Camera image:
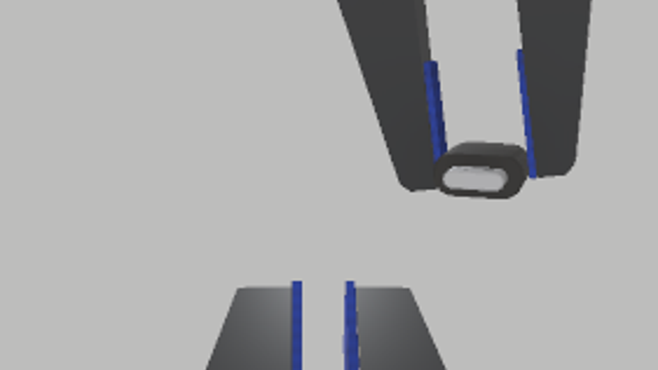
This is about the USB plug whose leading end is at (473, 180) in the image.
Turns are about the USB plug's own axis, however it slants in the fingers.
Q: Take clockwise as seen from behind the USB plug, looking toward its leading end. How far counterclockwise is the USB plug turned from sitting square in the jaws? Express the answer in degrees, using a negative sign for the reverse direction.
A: +10
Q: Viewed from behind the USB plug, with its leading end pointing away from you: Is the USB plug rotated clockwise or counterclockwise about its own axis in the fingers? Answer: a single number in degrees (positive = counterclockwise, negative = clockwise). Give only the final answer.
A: +10
